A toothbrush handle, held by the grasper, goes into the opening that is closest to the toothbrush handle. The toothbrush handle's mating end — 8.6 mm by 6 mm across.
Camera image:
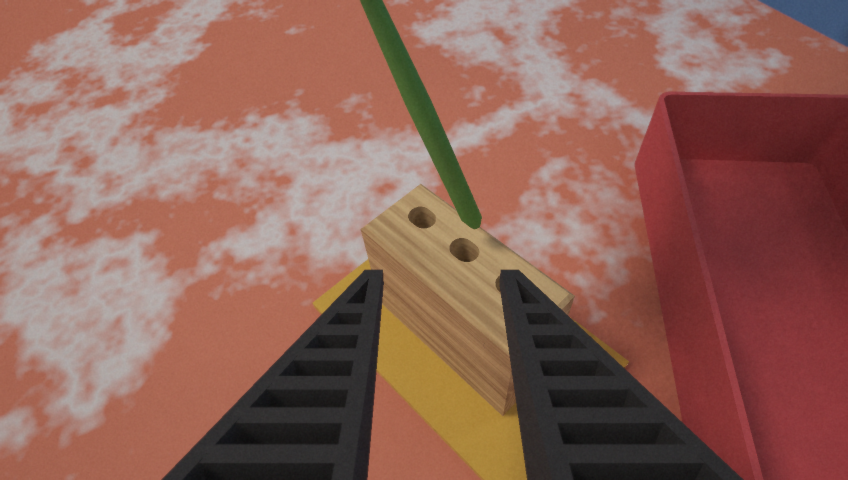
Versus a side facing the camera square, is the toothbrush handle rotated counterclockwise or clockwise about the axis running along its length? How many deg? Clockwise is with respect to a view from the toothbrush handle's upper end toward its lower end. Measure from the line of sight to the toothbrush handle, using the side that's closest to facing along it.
counterclockwise, 28°
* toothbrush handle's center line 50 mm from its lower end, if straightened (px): [477, 114]
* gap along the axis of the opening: 12.5 mm
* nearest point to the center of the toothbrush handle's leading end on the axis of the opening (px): [464, 229]
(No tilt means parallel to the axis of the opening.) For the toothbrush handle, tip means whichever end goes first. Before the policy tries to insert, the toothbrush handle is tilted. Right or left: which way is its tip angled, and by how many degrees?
Right, 18 degrees
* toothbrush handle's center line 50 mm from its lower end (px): [424, 116]
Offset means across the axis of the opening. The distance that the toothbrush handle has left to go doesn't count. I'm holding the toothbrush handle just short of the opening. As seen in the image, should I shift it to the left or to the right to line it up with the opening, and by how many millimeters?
To the left, 3.5 mm
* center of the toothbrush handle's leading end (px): [474, 224]
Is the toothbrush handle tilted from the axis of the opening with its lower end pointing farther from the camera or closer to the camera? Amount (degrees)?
closer, 3°
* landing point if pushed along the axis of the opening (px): [473, 244]
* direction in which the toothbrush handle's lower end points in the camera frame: [0.35, 0.61, 0.71]
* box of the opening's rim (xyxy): [449, 238, 479, 262]
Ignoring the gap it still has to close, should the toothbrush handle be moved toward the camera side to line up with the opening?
Yes
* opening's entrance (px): [464, 249]
